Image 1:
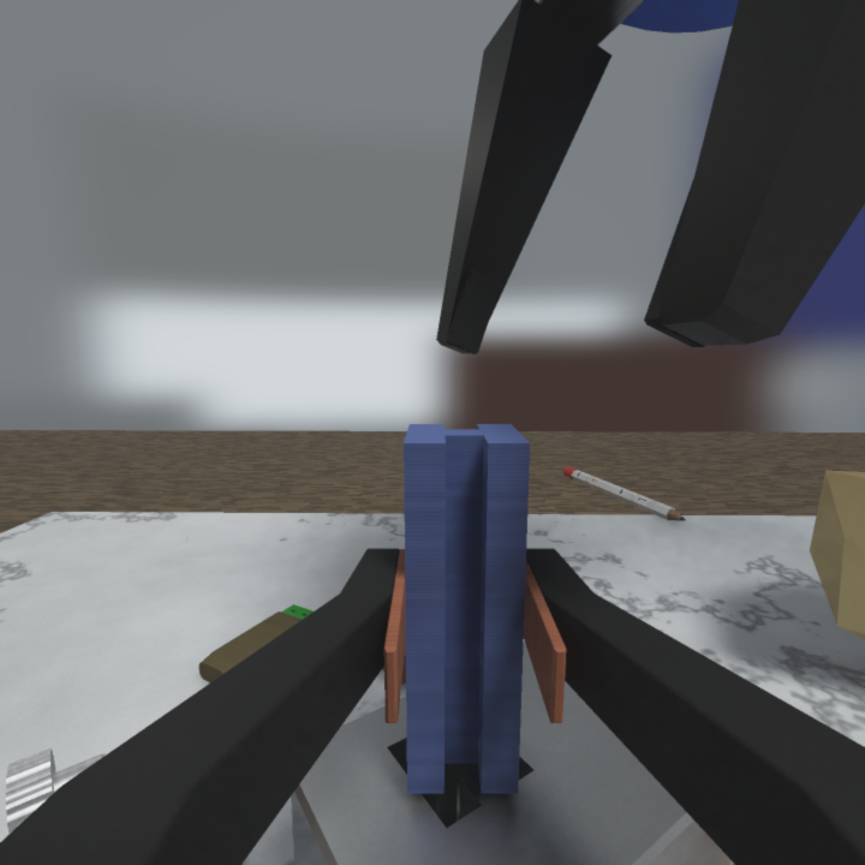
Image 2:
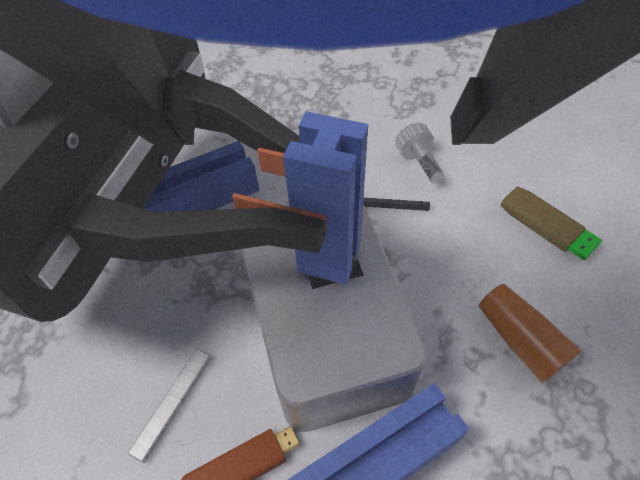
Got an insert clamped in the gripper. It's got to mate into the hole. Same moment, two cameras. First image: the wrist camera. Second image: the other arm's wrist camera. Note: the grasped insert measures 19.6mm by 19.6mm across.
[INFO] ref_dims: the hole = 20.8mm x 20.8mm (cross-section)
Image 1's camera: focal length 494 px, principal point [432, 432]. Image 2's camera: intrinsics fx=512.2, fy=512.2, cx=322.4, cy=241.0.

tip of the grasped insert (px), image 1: [459, 749]
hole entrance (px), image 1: [458, 758]
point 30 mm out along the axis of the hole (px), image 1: [460, 618]
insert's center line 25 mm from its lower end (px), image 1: [460, 632]
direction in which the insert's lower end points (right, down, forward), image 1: [0.00, 0.99, 0.17]
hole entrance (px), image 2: [330, 260]
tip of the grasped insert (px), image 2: [329, 257]
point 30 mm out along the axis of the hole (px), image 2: [329, 214]
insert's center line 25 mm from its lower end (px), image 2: [328, 218]
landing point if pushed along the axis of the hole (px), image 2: [329, 260]
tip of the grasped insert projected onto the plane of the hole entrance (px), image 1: [459, 759]
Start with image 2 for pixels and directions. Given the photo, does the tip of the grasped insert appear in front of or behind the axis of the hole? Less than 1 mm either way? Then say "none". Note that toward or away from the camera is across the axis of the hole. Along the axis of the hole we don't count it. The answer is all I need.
none
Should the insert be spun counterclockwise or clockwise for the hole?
Counterclockwise
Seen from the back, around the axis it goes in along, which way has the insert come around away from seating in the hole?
Clockwise
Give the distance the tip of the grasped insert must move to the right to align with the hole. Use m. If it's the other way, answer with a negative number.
0.000
